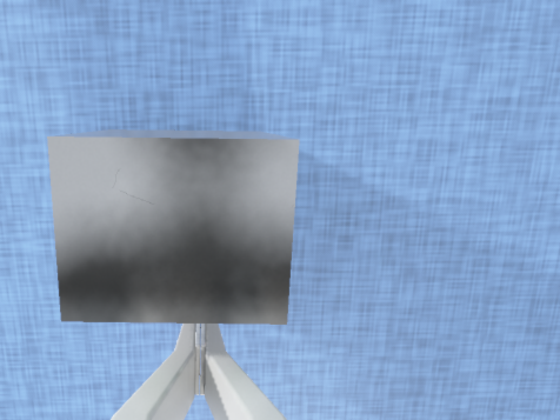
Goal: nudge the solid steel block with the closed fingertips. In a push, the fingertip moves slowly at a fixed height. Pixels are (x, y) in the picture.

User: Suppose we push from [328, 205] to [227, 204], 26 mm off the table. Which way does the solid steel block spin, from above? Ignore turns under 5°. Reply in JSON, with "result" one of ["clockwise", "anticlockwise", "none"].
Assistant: {"result": "none"}
